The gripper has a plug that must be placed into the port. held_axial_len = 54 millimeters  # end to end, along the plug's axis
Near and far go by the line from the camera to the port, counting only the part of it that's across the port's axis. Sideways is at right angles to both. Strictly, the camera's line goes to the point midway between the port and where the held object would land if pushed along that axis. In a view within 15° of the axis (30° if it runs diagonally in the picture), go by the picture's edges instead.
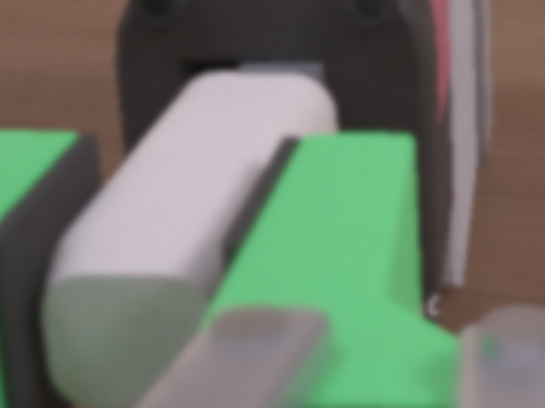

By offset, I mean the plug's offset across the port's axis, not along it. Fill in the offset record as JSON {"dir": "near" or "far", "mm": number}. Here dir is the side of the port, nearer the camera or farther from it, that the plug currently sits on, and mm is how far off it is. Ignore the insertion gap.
{"dir": "near", "mm": 3.0}
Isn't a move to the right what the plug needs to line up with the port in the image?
No
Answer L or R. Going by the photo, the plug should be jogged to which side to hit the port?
L
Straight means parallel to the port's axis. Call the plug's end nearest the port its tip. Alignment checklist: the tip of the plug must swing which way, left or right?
left
